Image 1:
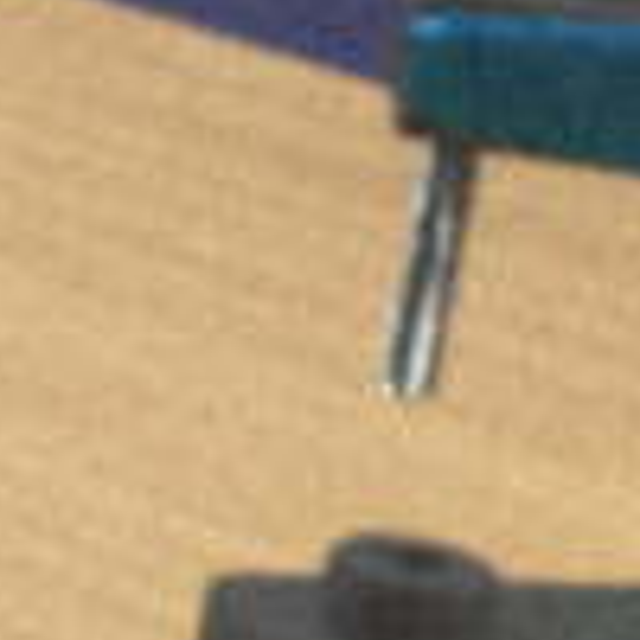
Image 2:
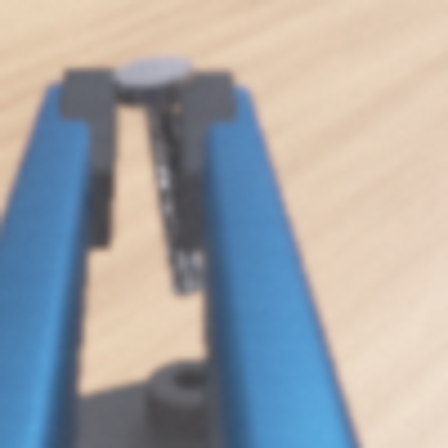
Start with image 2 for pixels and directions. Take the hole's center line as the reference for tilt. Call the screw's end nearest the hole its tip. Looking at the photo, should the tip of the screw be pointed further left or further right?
It should be pointed further left.
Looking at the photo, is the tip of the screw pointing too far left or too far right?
It's pointing too far right.
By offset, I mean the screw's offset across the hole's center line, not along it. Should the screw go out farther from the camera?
No
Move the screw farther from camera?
No
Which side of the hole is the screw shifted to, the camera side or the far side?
The far side, 2.5 mm.
